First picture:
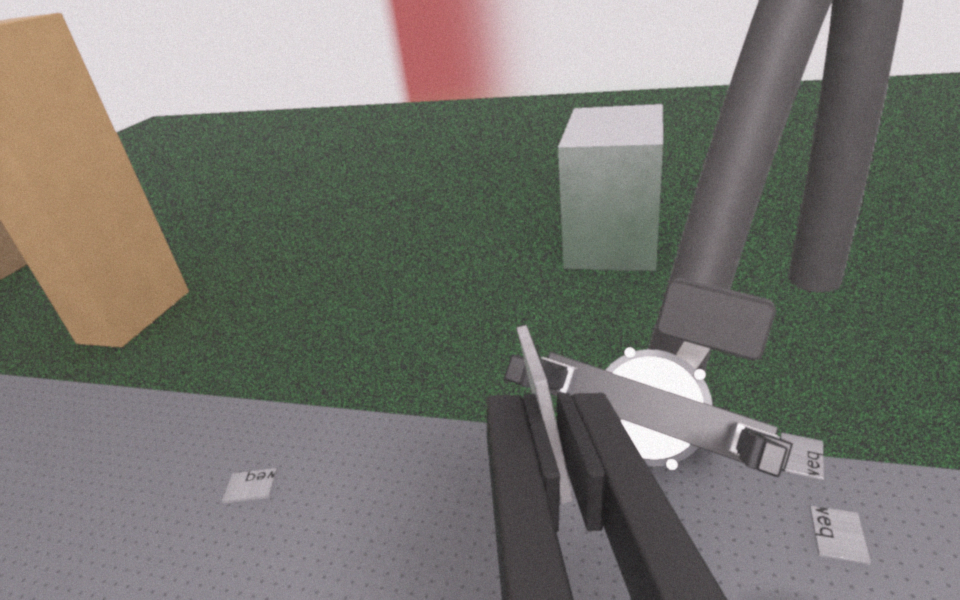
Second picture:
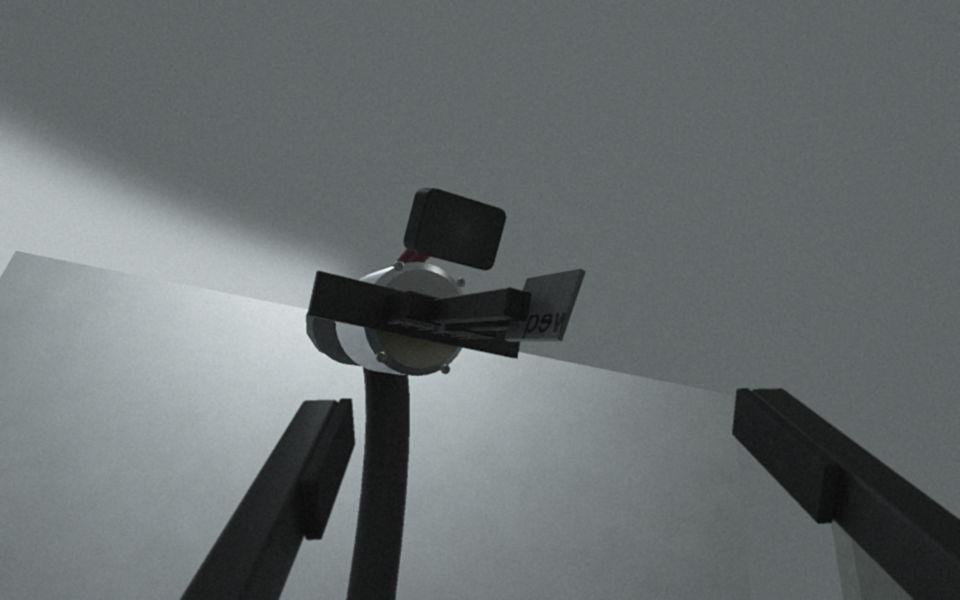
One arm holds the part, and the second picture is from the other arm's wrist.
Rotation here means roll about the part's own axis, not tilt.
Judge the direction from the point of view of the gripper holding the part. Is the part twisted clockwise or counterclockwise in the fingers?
Counterclockwise
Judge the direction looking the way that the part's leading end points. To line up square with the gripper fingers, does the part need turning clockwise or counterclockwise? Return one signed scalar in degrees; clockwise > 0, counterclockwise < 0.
+13
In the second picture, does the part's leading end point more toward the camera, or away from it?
Toward
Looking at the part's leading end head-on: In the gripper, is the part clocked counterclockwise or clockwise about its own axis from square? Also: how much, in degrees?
13 deg clockwise
